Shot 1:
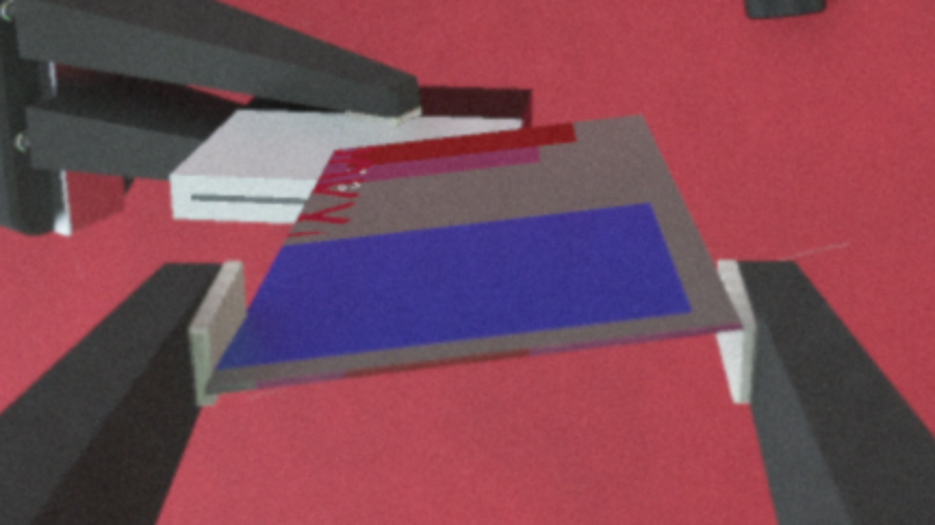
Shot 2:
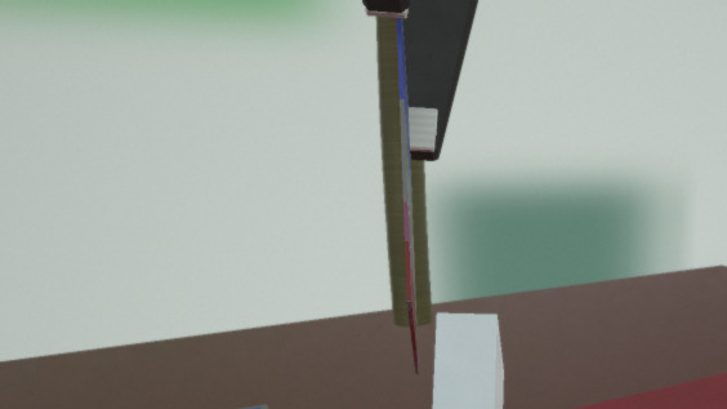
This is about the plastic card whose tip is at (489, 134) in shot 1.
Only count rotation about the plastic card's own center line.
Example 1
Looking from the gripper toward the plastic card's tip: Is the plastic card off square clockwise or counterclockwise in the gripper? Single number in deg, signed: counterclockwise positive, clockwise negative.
6

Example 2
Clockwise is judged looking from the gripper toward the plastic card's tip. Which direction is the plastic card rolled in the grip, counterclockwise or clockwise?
Counterclockwise
